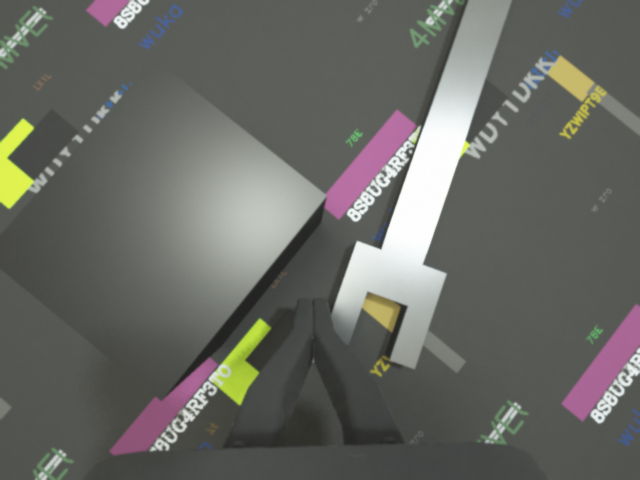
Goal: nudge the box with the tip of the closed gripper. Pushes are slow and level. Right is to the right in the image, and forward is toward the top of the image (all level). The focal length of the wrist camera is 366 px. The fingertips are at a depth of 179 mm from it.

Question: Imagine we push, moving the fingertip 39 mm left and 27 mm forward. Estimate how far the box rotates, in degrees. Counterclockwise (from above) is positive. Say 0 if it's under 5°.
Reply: 0
